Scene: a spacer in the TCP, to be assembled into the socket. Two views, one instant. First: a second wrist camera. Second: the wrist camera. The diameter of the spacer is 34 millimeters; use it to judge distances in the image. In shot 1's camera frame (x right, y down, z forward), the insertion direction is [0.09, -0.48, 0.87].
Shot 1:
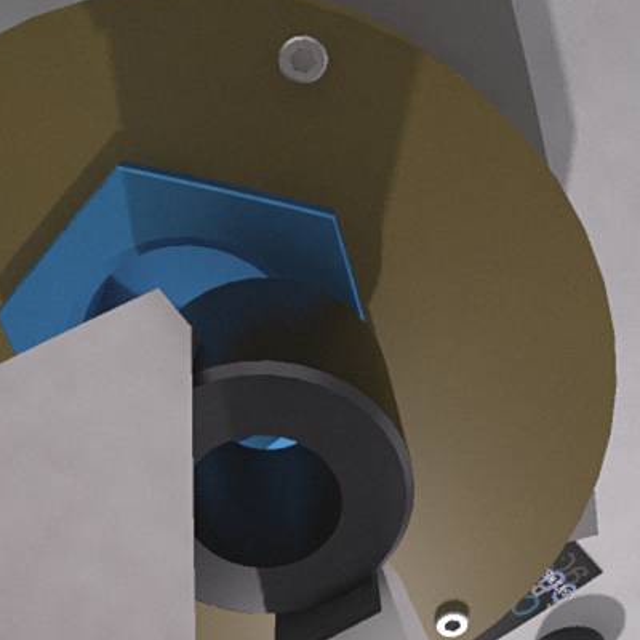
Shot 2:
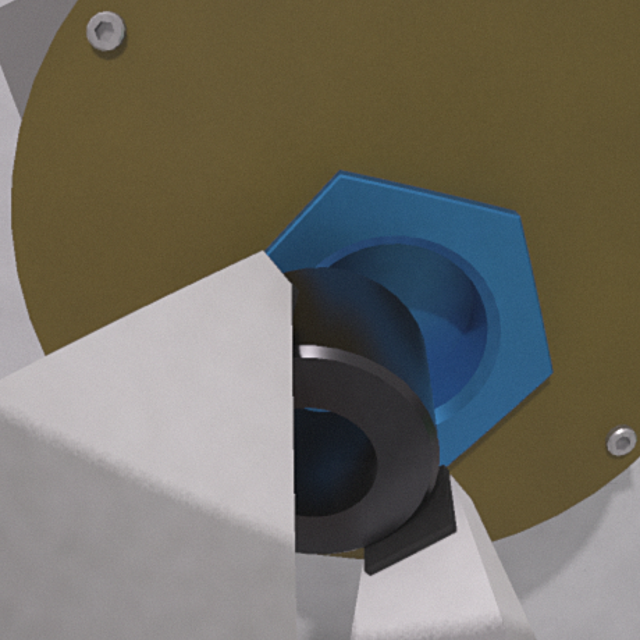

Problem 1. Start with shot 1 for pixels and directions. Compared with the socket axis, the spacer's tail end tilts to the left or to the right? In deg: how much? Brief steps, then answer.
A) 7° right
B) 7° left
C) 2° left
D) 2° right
Leading end at (266, 393)
20 mm back along its center line: (263, 471)
If it were straight, that would be at (254, 475)
The difference has a component of 7.0 px to the right
At about 8.51 px/mm, that's 7.0 / 8.51 = 0.8 mm
Its tail end leans asin(0.8 / 20) = 2° that way, so its leading end points to the left
Answer: D
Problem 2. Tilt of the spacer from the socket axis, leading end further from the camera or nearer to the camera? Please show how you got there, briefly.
Leading end at (266, 393)
20 mm back along its center line: (263, 471)
If it were straight, that would be at (254, 475)
The difference has a component of 6.2 px nearer to the camera
At about 7.04 px/mm, that's 6.2 / 7.04 = 0.9 mm
Its tail end leans asin(0.9 / 20) = 3° that way, so its leading end points further from the camera
Answer: Further
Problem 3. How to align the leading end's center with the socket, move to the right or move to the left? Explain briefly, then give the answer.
Leading end at (266, 393), socket at (189, 359)
Gap along the axis ≈ 9.5 mm
Pushed straight in, it lands at (271, 363)
Its miss has a component of 80.8 px to the right
Scale that way ≈ 6.74 px/mm
Offset = 80.8 / 6.74 = 12.0 mm
Answer: Left
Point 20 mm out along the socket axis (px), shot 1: (165, 428)
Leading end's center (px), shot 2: (322, 365)
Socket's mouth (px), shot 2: (393, 341)
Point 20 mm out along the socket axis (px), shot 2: (403, 397)
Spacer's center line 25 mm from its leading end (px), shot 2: (310, 456)
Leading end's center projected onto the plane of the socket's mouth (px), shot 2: (322, 340)
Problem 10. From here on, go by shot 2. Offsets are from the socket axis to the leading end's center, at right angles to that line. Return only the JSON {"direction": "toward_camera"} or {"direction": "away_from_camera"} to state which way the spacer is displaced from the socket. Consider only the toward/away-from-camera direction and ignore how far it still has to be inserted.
{"direction": "toward_camera"}
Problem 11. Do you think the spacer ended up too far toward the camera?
Yes
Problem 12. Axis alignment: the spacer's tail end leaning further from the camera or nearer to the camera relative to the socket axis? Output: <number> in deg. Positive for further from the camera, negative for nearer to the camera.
2
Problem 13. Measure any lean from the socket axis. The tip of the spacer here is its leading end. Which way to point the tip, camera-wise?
Away from the camera.
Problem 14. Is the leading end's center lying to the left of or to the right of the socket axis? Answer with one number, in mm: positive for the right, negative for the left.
-12.2
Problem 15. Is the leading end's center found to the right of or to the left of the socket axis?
Left
